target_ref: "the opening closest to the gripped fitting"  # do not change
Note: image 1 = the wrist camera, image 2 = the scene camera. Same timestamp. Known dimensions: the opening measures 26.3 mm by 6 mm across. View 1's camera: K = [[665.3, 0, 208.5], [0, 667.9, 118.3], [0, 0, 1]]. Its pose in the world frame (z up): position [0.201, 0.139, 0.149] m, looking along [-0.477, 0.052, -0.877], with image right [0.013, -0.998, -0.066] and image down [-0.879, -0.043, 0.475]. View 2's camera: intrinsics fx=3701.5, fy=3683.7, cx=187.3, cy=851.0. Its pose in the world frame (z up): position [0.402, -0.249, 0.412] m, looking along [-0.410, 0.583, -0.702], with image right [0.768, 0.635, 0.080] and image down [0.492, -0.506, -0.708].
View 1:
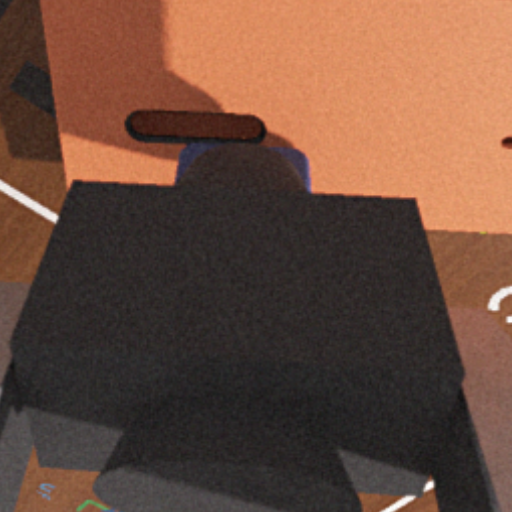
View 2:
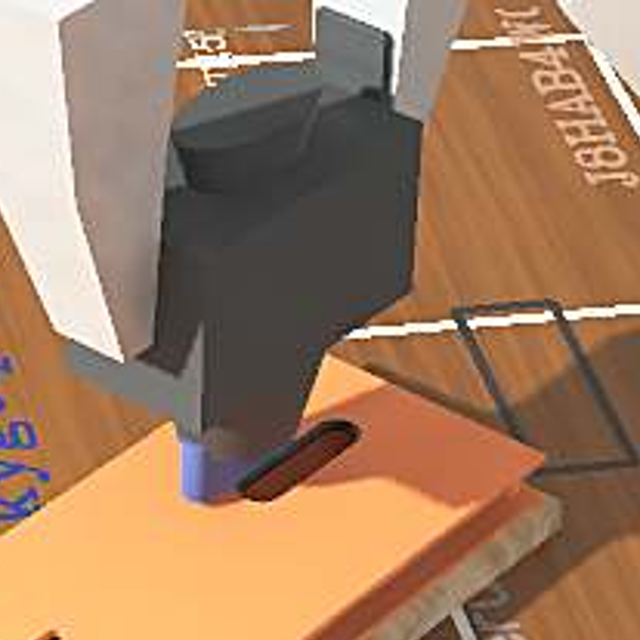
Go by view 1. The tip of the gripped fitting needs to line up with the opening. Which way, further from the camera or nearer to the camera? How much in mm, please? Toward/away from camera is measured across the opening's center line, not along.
4.7 mm nearer

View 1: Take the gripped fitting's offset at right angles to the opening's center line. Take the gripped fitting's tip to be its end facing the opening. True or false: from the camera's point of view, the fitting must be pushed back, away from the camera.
False

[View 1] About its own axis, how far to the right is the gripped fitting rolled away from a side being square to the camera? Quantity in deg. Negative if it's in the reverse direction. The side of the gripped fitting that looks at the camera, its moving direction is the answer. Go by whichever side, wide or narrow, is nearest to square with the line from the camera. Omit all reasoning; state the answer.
0

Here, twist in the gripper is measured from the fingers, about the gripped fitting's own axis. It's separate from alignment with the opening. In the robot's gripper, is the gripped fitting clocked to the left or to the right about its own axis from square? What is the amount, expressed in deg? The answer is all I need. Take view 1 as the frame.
0°

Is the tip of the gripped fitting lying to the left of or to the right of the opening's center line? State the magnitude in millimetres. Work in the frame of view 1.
10.1 mm right

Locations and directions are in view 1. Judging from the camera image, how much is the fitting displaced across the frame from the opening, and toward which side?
10.1 mm toward the right

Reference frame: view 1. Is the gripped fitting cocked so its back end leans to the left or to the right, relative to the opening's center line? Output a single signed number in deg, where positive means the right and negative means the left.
0

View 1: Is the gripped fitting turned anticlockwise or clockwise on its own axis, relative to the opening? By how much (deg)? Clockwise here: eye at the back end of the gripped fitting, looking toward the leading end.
0°
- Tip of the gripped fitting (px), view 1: [243, 156]
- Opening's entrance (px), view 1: [195, 128]
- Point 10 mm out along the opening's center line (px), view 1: [190, 159]
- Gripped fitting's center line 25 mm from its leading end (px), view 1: [239, 245]
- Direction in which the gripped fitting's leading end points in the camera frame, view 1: [0.08, -0.55, 0.83]
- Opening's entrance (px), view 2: [299, 460]
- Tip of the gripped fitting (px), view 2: [237, 467]
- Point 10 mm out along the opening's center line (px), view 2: [301, 409]
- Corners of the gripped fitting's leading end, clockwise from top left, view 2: [177, 494], [270, 429], [296, 441], [202, 507]
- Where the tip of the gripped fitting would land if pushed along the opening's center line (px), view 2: [236, 474]
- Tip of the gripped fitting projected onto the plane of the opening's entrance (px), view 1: [244, 152]

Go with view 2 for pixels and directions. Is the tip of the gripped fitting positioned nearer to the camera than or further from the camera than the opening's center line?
Nearer

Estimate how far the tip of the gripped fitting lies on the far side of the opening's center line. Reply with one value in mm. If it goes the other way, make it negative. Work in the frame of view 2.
-4.6
